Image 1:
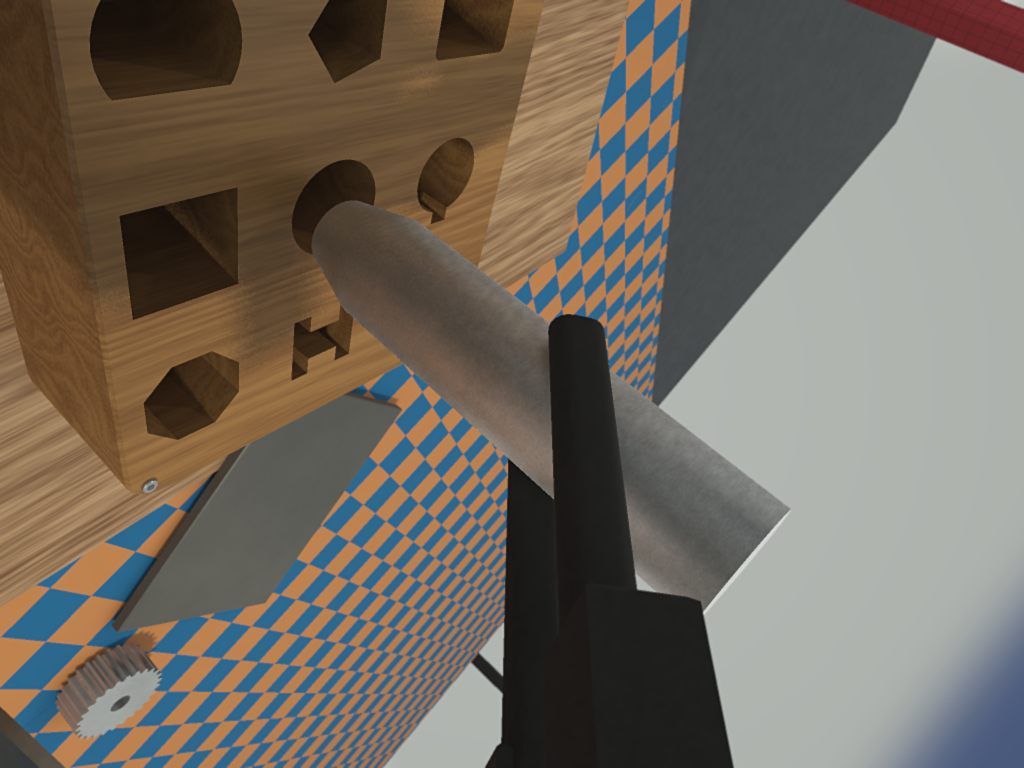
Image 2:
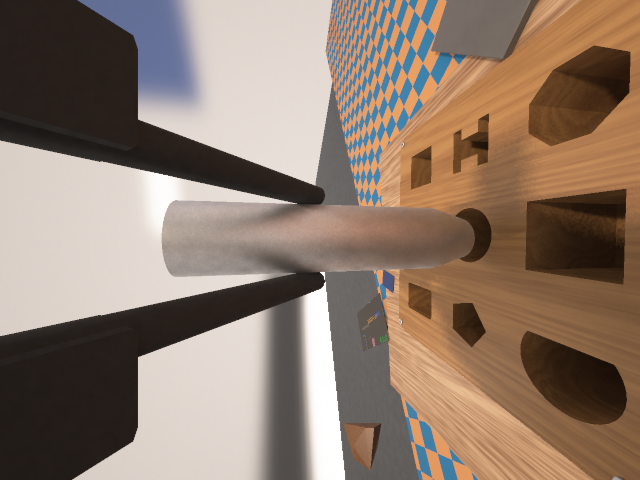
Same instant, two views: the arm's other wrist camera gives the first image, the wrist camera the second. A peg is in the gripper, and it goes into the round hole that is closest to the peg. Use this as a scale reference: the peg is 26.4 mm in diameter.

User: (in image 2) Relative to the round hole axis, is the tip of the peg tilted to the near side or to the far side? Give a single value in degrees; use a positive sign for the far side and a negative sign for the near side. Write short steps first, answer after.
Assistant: If it were straight, the peg would be seen about 50° from end-on
It's seen about 47° from end-on
Its back end leans 50 - 47 = 3° to the near side, so its tip points to the far side
So: 3
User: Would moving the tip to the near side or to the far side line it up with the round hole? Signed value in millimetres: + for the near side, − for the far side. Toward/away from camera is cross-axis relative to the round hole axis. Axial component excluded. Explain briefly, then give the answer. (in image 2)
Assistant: Image 2: tip at (457, 238), round hole at (467, 235)
Image 1: tip at (343, 234), round hole at (335, 208)
Let g be the gap along the axis, d the offset away from image 2's camera, and s the offset downward in image 2
s ≈ 1.4 mm
In image 2 it looks 3.8 mm out along the axis: 0.75 g + 0.66 d = 3.8
In image 1 it looks 3.7 mm across the axis (down is positive): -0.67 d - 0.75 s = 3.7
Solving: g = 11.3 mm, d = -7.1 mm
So: -7.1
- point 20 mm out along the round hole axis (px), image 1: (389, 248)
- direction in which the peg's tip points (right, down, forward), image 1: [-0.70, -0.59, 0.41]
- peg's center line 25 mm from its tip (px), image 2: (409, 238)
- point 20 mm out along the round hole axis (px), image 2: (430, 235)
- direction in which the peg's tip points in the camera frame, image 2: [0.98, 0.00, 0.22]
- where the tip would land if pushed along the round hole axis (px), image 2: (479, 238)
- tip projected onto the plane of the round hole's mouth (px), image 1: (312, 211)
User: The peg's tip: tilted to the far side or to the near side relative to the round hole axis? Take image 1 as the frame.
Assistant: far side
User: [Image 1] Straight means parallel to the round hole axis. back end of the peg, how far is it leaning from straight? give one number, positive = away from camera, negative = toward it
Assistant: -3°
